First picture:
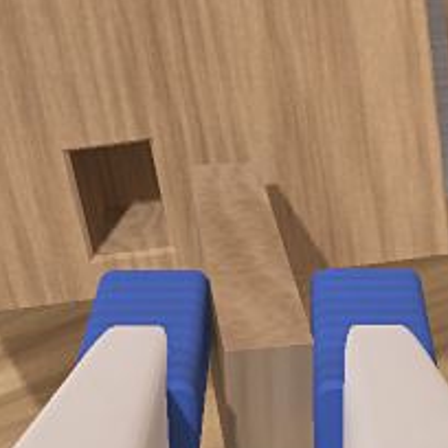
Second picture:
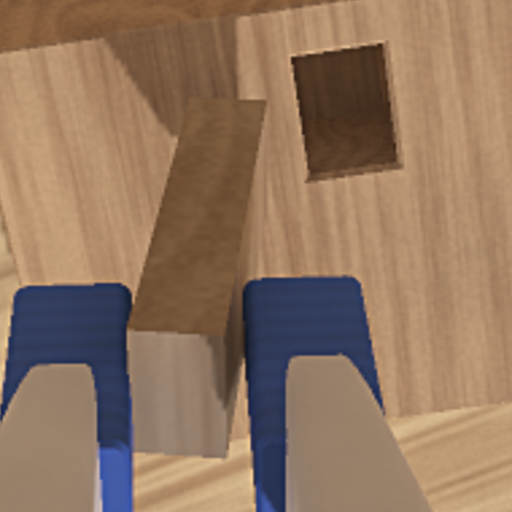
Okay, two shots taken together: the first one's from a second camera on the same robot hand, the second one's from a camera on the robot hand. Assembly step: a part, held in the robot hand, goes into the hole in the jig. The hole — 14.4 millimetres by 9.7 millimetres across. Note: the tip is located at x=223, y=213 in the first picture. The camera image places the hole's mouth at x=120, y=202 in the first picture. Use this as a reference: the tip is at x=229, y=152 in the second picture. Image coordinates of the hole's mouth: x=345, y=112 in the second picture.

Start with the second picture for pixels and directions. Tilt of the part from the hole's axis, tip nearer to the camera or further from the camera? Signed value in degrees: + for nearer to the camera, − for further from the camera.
1
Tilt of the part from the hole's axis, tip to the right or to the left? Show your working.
Tip at x=229, y=152
30 mm back along its center line: x=190, y=333
If it were straight, that would be at x=241, y=326
The difference has a component of 51.1 px to the left
At about 11.63 px/mm, that's 51.1 / 11.63 = 4.4 mm
Its back end leans asin(4.4 / 30) = 8° that way, so its tip points to the right
So: right
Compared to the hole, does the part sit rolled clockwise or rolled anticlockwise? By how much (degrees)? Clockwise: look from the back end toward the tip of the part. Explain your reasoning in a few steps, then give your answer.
Across its tip, its midline runs from x=191, y=150 to x=267, y=154
Matched to the hole, that would run from x=191, y=155 to x=267, y=149
So it's rolled about 8° clockwise
So: 8° clockwise
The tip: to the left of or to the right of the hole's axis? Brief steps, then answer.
Tip at x=229, y=152, hole at x=345, y=112
Gap along the axis ≈ 5.4 mm
Pushed straight in, it lands at x=227, y=127
Its miss has a component of 118.8 px to the left
Scale that way ≈ 9.49 px/mm
Offset = 118.8 / 9.49 = 12.5 mm
So: left
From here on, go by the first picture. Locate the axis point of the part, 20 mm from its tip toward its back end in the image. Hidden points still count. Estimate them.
x=245, y=302
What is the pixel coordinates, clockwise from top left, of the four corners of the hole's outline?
x=68, y=153, x=149, y=142, x=171, y=248, x=93, y=258
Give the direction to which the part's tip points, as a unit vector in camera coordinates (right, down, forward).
[-0.15, -0.42, 0.90]
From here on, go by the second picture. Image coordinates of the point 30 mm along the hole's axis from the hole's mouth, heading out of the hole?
x=379, y=273
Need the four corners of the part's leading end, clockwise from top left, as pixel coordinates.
x=189, y=97, x=267, y=100, x=268, y=206, x=192, y=202
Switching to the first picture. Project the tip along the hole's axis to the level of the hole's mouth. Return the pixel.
x=225, y=191
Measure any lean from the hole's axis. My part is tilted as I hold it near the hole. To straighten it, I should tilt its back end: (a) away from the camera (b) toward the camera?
a
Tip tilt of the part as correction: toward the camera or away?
As correction, the tip should be tilted 3° toward the camera.
